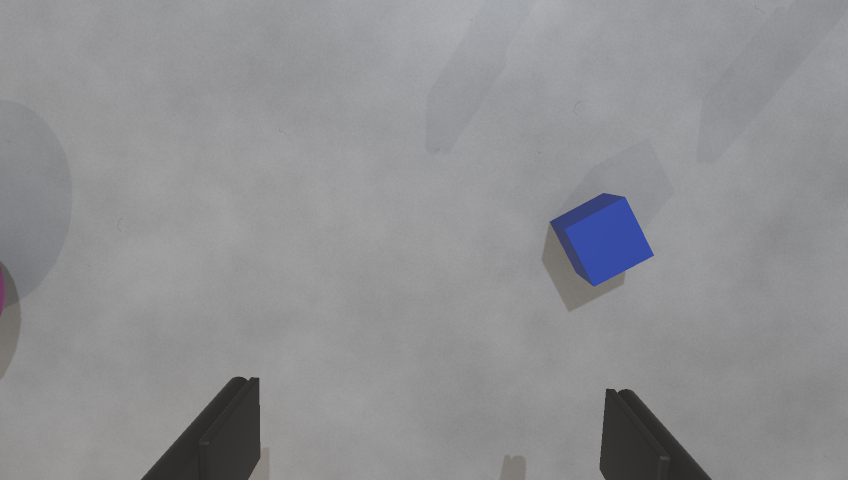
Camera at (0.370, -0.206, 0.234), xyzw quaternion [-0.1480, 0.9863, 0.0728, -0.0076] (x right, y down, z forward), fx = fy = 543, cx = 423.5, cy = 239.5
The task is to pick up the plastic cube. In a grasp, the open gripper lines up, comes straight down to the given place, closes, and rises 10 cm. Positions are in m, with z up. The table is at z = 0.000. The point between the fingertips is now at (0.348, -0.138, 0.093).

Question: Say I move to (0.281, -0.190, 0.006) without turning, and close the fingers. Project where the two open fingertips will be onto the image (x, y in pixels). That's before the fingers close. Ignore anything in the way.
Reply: (505, 253) and (727, 260)

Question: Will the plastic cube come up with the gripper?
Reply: Yes
